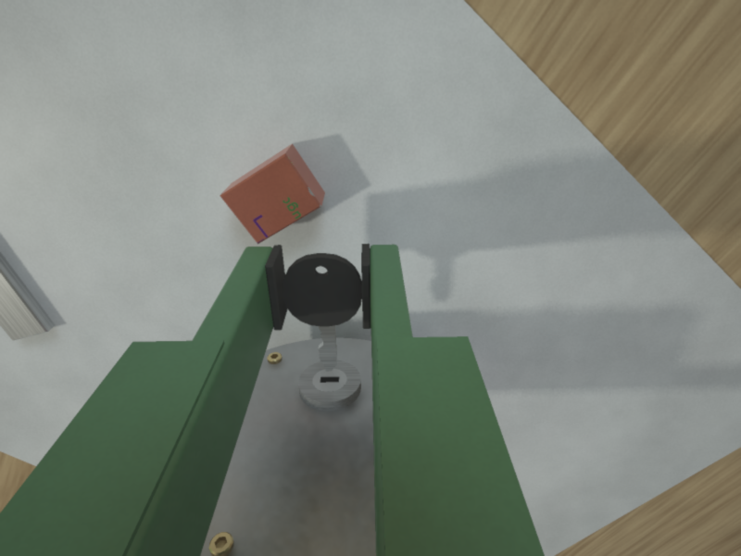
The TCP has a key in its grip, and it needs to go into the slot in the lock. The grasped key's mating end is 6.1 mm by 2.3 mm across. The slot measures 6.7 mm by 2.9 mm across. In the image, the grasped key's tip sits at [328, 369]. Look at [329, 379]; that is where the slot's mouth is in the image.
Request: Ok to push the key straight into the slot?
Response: Yes. It's lined up and straight, so guide it straight in.
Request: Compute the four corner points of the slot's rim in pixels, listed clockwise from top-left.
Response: [320, 377], [339, 376], [339, 382], [319, 382]
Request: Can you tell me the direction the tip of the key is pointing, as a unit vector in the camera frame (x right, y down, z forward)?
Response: [0.02, 0.88, 0.47]
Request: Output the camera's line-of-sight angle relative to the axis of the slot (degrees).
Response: 49°
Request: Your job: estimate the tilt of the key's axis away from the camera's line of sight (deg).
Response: 50°
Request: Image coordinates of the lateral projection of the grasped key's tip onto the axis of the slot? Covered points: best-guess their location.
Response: [328, 369]
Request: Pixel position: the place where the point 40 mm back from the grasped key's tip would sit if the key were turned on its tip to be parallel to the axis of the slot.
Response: [321, 265]
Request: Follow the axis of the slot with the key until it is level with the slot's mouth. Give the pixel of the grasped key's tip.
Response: [329, 379]
